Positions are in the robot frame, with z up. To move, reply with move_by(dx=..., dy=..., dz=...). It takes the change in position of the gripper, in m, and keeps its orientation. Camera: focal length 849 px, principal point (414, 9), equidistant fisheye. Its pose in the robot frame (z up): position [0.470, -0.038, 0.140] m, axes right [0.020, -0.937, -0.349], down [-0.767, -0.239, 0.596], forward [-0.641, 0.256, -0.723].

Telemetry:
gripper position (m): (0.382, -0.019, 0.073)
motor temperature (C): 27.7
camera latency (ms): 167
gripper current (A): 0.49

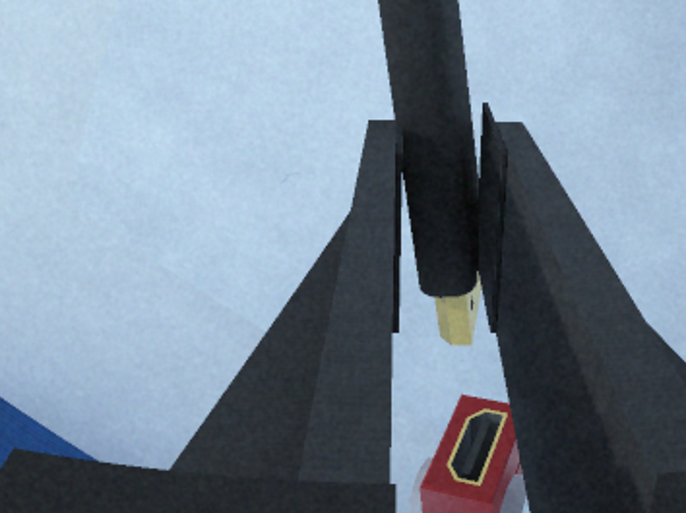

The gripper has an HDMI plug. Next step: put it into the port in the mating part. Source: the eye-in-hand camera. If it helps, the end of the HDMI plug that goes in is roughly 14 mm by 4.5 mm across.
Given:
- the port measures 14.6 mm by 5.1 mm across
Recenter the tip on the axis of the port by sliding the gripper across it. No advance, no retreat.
move_by(dx=0.000, dy=-0.002, dz=0.000)
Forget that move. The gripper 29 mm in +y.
move_by(dx=0.000, dy=0.029, dz=0.000)
